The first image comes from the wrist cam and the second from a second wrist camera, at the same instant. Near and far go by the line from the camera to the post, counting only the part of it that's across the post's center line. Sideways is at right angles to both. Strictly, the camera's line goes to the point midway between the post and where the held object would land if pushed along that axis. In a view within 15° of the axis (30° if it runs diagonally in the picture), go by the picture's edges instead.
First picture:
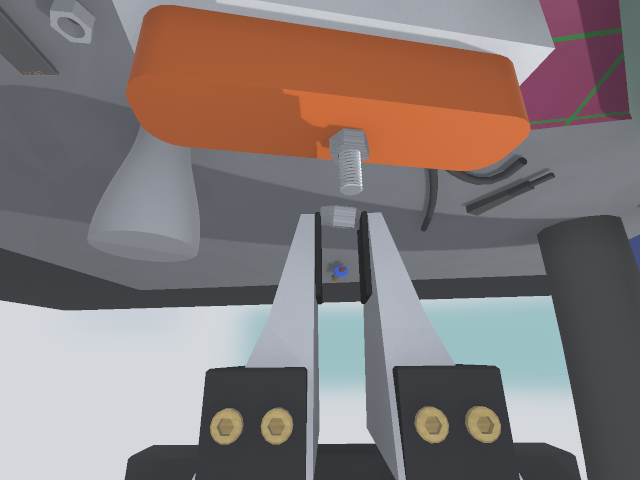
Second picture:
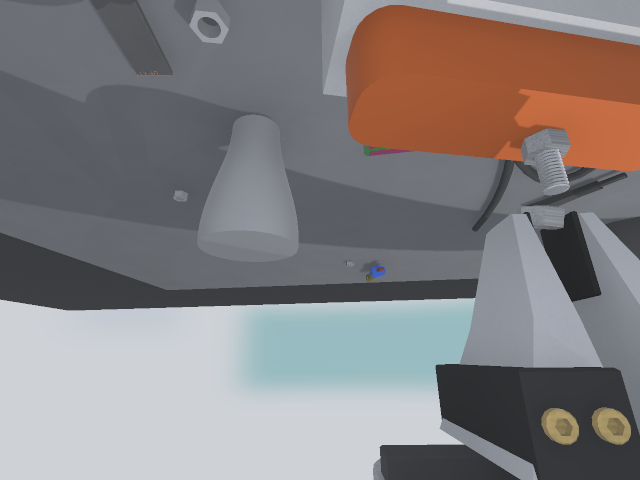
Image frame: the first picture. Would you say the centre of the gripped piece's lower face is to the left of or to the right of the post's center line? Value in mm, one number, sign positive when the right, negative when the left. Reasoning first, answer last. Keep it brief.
Leading end at (341, 208), post at (351, 190)
Gap along the axis ≈ 3.1 mm
Pushed straight on, it lands at (341, 197)
Its miss has a component of 10.7 px to the left
Scale that way ≈ 3.8 px/mm
Offset = 10.7 / 3.8 = 2.8 mm
Answer: -2.8

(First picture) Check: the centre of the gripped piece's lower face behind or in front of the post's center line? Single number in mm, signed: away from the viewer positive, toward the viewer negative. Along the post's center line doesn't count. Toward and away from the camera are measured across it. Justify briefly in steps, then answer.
The first picture: leading end at (341, 208), post at (351, 190)
The second picture: leading end at (539, 208), post at (556, 190)
Let g be the gap along the axis, d the offset away from the first picture's camera, and s the offset to the right in the first picture
s ≈ -2.8 mm
In the first picture it looks 4.5 mm out along the axis: 0.88 g + 0.47 d + 0.01 s = 4.5
In the second picture it looks -4.5 mm across the axis (right is positive): -0.56 d + 0.83 s = -4.5
Solving: g = 3.1 mm, d = 3.9 mm
Answer: 3.9

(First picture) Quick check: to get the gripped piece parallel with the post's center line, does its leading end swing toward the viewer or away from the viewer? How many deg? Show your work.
If it were straight, the gripped piece would be seen about 65° from end-on
It's seen about 83° from end-on
Its tail end leans 83 - 65 = 18° away from the viewer, so its leading end points toward the viewer
Answer: 18 degrees away

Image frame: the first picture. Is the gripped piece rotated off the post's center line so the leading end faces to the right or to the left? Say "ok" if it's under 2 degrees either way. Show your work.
Leading end at (341, 208)
10 mm back along its center line: (338, 245)
If it were straight, that would be at (342, 243)
The difference has a component of 5.0 px to the left
At about 3.83 px/mm, that's 5.0 / 3.83 = 1.3 mm
Its tail end leans asin(1.3 / 10) = 7° that way, so its leading end points to the right
Answer: right

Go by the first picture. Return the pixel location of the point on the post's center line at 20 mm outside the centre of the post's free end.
(355, 265)

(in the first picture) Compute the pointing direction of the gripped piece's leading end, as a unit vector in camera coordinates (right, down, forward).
[0.09, -1.00, 0.02]

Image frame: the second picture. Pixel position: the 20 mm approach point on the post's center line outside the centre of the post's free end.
(577, 265)

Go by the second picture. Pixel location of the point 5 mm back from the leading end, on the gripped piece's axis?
(538, 226)

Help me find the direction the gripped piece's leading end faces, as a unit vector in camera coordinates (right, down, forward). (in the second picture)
[0.09, -1.00, 0.02]

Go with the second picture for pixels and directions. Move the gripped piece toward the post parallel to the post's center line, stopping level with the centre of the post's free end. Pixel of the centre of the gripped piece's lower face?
(537, 197)
